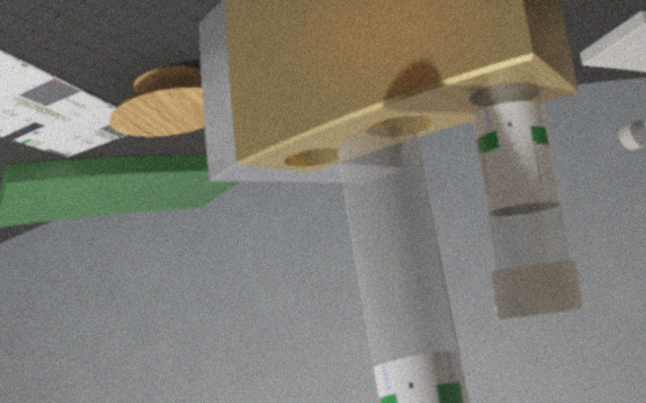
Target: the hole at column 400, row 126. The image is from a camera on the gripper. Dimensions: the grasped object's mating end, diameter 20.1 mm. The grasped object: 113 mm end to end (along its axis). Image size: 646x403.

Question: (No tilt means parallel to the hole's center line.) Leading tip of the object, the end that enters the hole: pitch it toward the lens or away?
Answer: Toward the lens

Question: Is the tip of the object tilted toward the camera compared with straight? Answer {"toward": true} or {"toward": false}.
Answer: {"toward": false}

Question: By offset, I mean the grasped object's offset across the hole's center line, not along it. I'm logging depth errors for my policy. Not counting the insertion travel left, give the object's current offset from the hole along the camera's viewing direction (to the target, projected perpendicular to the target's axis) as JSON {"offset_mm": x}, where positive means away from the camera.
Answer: {"offset_mm": -32.3}

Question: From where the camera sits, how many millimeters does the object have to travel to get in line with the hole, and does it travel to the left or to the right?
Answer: 6.8 mm, to the right

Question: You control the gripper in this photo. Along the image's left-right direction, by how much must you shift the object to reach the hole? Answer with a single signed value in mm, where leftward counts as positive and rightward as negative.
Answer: -6.8 mm

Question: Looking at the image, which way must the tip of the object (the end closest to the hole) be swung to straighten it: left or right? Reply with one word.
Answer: right

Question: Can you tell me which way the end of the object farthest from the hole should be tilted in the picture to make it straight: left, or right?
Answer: Left

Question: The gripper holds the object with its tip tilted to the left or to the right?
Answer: The tip is tilted to the left.
